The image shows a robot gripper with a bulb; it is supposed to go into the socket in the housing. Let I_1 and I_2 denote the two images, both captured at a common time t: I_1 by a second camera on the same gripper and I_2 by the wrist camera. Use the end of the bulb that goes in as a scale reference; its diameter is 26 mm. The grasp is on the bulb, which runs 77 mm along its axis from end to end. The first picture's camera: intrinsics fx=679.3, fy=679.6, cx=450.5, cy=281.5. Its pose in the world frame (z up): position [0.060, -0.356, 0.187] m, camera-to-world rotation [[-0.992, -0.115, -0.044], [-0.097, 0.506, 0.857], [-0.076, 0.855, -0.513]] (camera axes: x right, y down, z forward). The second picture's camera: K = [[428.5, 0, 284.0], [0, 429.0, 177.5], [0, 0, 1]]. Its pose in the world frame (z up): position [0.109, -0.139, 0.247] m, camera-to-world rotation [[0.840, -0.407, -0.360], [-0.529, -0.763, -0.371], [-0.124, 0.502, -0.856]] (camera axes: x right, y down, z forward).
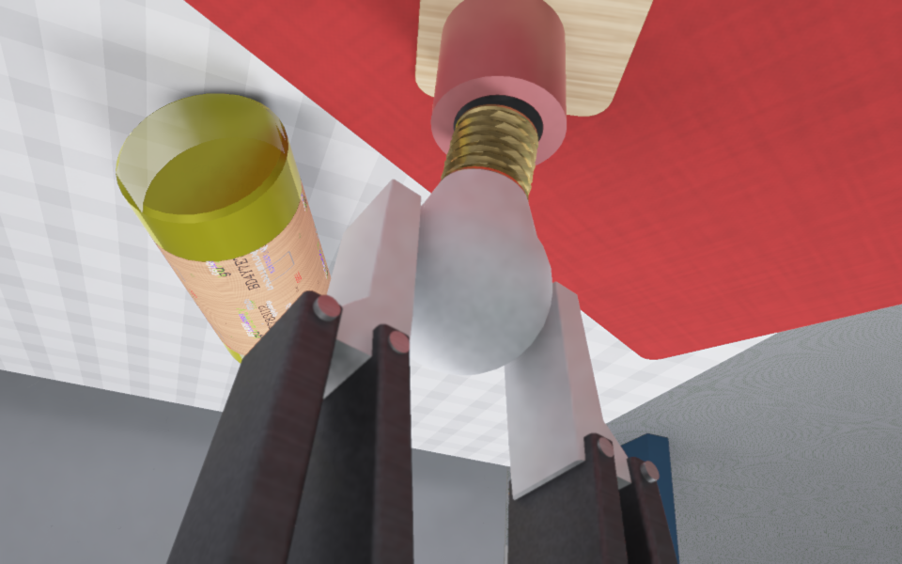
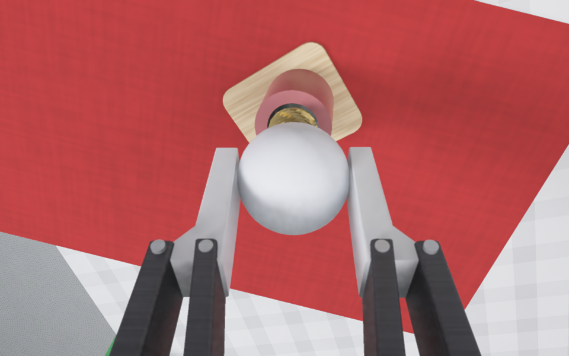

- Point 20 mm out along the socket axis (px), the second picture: [288, 144]
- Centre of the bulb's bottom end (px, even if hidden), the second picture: [293, 130]
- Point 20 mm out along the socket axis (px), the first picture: [495, 180]
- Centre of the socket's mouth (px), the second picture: [292, 127]
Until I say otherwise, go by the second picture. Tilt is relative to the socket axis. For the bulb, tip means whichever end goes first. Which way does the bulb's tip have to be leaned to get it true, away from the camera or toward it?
Toward
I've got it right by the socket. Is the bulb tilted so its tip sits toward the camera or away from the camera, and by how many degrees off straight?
Tip away from the camera, 4°
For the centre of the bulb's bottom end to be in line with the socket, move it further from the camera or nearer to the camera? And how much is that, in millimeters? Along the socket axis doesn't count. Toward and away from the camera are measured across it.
Further, 0.1 mm
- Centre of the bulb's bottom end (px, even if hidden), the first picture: [496, 134]
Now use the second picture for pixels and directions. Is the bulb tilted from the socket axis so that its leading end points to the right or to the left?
Left
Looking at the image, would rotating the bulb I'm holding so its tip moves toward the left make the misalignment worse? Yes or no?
Yes
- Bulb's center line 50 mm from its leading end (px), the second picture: [293, 173]
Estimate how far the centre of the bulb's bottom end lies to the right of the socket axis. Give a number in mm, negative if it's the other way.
+0.4
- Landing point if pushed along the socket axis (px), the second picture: [293, 127]
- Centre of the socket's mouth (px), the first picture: [498, 128]
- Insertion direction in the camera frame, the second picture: [0.12, -0.50, 0.86]
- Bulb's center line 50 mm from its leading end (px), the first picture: [466, 271]
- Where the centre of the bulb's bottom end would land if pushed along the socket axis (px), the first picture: [497, 127]
